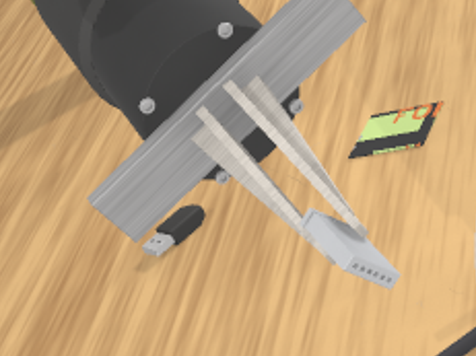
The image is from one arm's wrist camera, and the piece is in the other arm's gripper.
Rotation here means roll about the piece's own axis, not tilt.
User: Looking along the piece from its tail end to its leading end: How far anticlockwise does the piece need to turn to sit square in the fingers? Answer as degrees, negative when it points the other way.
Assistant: 17
